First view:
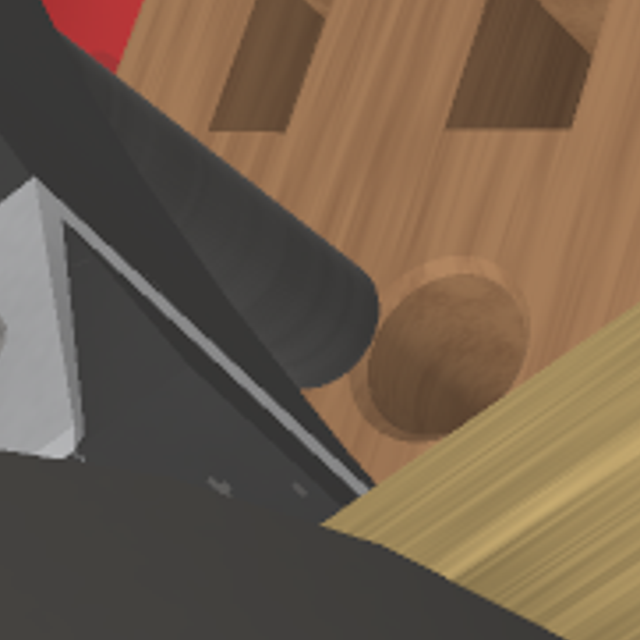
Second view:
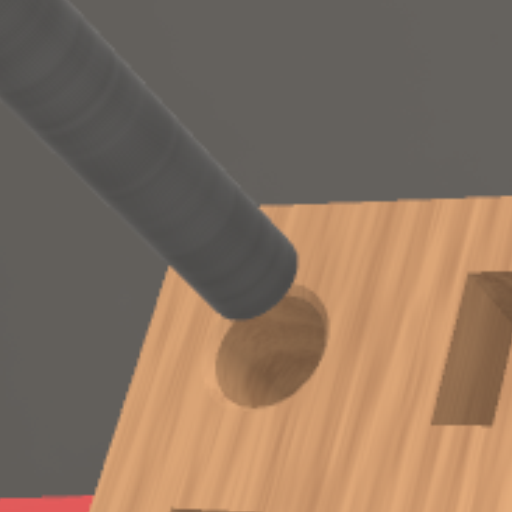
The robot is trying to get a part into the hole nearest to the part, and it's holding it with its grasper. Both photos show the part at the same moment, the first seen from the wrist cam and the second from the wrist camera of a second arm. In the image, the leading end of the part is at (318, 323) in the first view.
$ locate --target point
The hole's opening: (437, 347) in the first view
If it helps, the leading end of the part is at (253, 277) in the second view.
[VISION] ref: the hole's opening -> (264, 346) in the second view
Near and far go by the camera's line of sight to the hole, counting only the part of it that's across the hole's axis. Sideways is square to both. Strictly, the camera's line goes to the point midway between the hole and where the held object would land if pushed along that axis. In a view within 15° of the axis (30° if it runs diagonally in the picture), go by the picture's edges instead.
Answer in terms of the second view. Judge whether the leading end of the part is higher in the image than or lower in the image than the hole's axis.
higher
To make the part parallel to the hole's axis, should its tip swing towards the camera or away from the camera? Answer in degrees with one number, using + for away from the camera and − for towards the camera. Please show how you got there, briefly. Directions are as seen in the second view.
If it were straight, the part would be seen about 44° from end-on
It's seen about 47° from end-on
Its rear end leans 47 - 44 = 3° away from the camera, so its tip points towards the camera
Answer: 3
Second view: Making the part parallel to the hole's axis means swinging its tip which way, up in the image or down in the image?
up
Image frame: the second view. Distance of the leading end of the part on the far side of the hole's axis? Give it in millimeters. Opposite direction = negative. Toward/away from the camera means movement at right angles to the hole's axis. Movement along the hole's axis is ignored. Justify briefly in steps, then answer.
The second view: tip at (253, 277), hole at (264, 346)
The first view: tip at (318, 323), hole at (437, 347)
Let g be the gap along the axis, d the offset away from the second view's camera, and s the offset downward in the second view
s ≈ -5.6 mm
In the second view it looks 6.9 mm out along the axis: 0.68 g + 0.74 d + 0.01 s = 6.9
In the first view it looks 9.2 mm out along the axis: 0.66 g - 0.74 d - 0.07 s = 9.2
Solving: g = 11.8 mm, d = -1.4 mm
Answer: -1.4
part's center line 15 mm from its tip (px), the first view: (225, 253)
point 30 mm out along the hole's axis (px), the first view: (256, 192)
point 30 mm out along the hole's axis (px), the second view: (137, 231)
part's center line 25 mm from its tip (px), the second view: (143, 163)
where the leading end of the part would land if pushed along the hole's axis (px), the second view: (299, 320)
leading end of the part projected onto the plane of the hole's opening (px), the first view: (387, 380)
